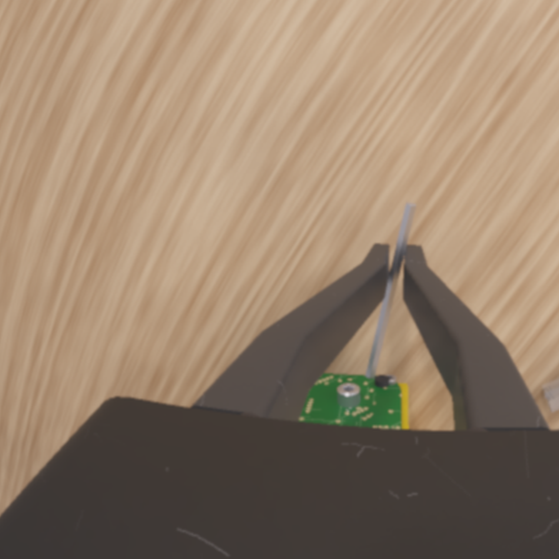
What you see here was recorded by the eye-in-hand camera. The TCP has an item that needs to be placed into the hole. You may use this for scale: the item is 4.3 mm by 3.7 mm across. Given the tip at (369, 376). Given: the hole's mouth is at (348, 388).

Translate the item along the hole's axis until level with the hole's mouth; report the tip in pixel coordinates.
(369, 379)

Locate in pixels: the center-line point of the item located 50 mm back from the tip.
(397, 260)

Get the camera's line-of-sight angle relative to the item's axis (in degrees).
58 deg

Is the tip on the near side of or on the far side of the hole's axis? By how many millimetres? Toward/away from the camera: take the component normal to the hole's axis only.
Far side, 6.9 mm

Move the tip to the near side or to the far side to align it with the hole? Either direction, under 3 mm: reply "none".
Near side

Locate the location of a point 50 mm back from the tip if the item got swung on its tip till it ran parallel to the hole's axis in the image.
(370, 256)

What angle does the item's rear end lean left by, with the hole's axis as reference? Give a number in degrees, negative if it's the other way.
-11

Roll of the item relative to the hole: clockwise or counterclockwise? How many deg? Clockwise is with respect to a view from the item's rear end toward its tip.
Can't tell exactly from this view: somewhere between 40 deg clockwise and 20 deg counterclockwise. I'd look again from closer, or from another side.
